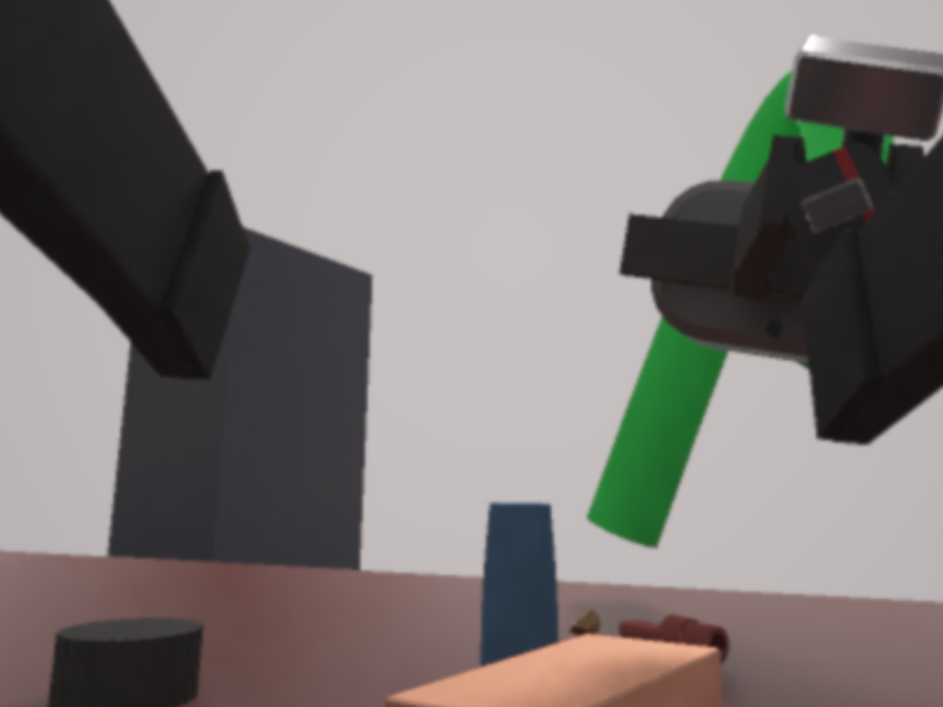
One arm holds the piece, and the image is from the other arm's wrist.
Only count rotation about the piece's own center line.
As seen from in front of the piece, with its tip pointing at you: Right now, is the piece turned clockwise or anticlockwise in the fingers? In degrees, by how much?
29° anticlockwise
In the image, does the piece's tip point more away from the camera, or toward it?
Toward
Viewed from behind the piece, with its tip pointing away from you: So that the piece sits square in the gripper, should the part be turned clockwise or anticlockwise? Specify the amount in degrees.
29° anticlockwise
